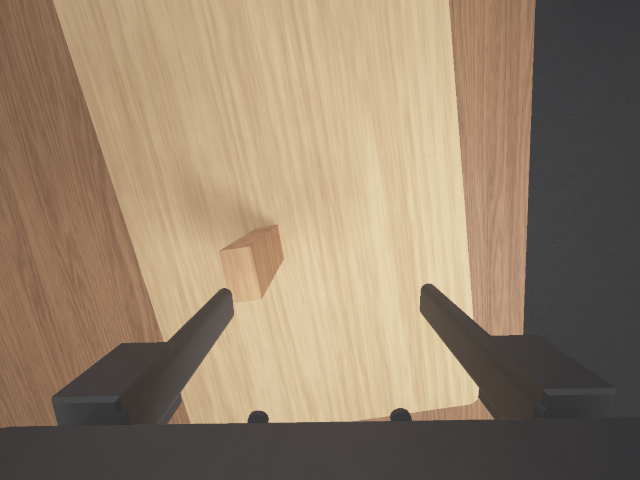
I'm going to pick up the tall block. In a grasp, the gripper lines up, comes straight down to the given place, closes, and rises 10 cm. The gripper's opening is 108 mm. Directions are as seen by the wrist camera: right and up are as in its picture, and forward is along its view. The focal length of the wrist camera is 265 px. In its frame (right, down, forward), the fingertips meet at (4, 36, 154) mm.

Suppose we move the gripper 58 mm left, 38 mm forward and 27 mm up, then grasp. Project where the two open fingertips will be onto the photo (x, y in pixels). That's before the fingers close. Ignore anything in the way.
(170, 253) and (318, 249)

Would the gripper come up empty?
No.
